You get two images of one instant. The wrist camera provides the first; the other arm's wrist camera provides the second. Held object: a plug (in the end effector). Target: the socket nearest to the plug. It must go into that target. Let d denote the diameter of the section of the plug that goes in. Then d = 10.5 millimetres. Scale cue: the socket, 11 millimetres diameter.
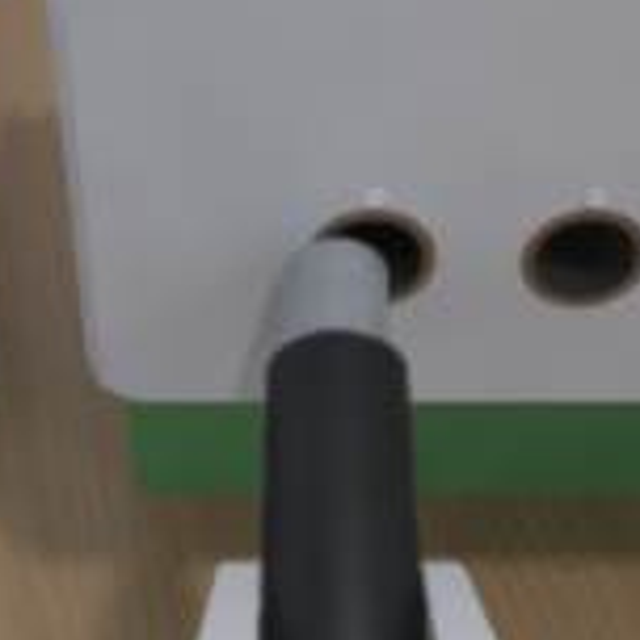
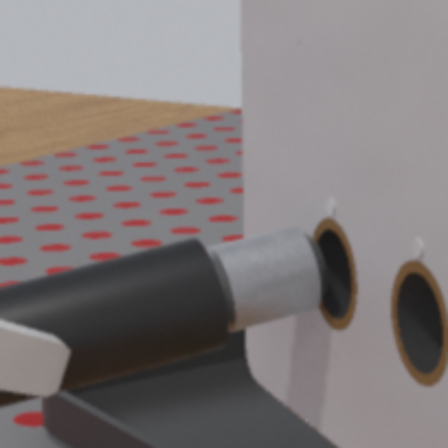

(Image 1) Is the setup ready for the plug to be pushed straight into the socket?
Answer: No. Tilt the plug's back end 9 degrees closer to the camera, pivoting on its tip. Move the plug 0.004 m right and 0.001 m farther from the camera. Then guide it straight in.
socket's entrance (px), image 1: (371, 259)
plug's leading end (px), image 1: (335, 261)
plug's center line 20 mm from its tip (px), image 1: (338, 427)
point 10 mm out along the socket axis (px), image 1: (377, 326)
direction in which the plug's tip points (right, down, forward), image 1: [0.01, -0.68, 0.73]
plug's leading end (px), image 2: (314, 264)
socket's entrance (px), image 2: (333, 274)
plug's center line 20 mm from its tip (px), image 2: (160, 305)
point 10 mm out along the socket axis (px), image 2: (254, 282)
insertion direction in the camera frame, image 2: [0.97, -0.08, 0.23]
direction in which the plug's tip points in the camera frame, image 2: [0.95, -0.23, 0.19]
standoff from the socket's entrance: 0.001 m
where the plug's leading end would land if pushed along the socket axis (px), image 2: (320, 264)
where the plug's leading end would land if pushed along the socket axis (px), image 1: (334, 256)

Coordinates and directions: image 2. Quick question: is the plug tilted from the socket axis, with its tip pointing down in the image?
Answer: no

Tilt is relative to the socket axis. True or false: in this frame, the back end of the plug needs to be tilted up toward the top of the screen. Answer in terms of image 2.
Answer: True
